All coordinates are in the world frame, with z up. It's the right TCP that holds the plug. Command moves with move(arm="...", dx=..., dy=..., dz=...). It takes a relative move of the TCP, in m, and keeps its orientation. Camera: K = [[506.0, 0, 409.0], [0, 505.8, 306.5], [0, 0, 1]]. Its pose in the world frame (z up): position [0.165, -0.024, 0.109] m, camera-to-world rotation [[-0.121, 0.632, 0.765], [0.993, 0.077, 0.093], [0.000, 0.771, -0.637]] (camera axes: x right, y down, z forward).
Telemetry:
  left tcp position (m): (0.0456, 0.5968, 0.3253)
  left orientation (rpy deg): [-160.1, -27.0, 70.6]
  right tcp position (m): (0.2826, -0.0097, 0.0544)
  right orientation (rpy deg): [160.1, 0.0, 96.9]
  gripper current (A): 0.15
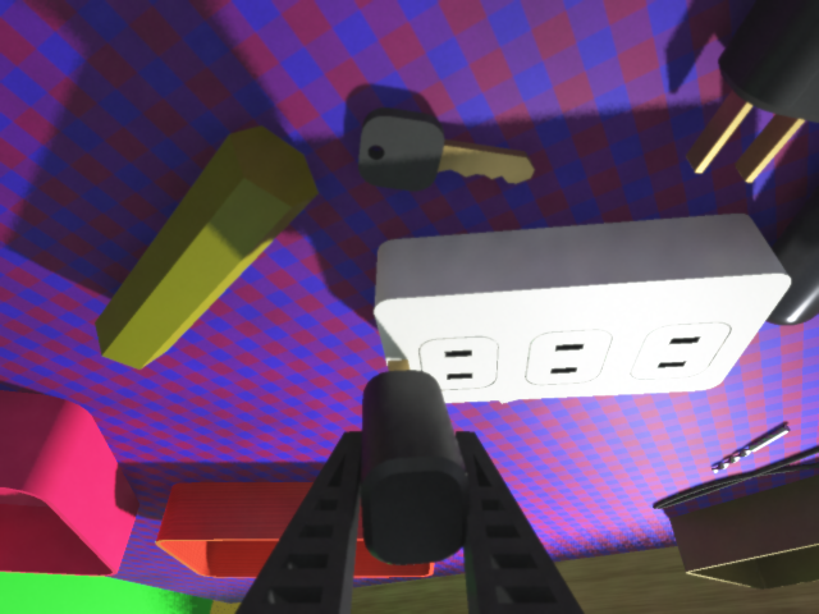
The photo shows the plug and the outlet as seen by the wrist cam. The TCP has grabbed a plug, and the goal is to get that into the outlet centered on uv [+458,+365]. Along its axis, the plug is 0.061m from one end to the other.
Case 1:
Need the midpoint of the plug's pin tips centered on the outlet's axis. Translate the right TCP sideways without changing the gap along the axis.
move(arm="right", dx=-0.0047, dy=0.0182, dz=0.0000)
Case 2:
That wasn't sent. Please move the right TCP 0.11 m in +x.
move(arm="right", dx=0.1100, dy=0.0000, dz=0.0000)
